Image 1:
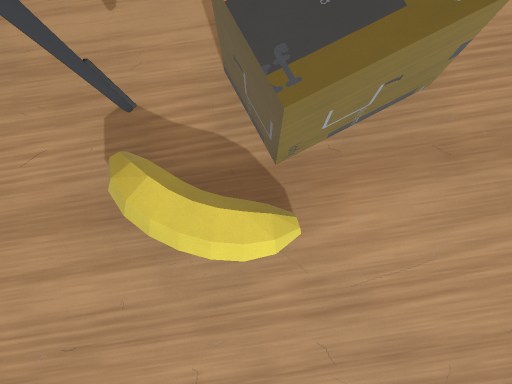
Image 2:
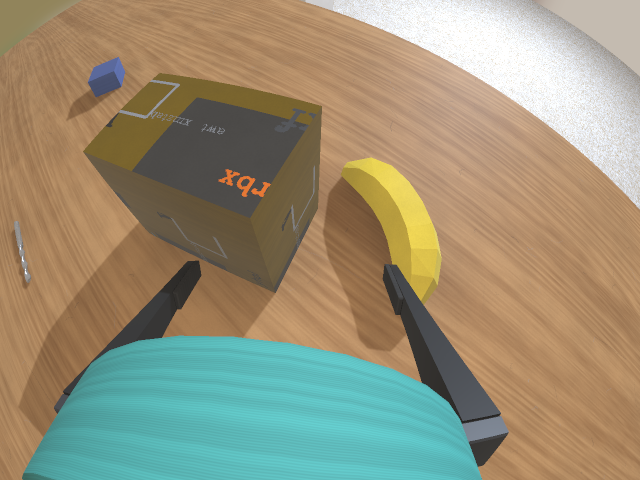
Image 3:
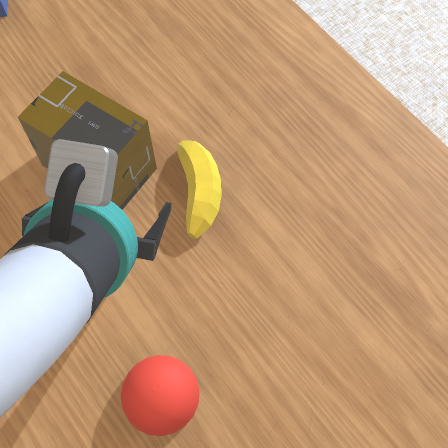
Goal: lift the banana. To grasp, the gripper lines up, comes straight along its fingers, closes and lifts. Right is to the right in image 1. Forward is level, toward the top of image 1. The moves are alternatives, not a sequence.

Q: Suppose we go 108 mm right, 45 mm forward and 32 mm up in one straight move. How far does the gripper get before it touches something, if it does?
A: About 52 mm

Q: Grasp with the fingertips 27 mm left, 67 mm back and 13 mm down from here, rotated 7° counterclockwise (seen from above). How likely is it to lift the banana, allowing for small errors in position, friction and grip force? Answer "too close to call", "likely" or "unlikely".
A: unlikely

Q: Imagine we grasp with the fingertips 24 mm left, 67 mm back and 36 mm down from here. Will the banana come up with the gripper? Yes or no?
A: Yes

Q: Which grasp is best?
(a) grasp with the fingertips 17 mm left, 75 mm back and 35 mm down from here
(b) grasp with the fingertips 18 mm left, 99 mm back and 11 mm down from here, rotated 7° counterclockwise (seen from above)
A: (a)
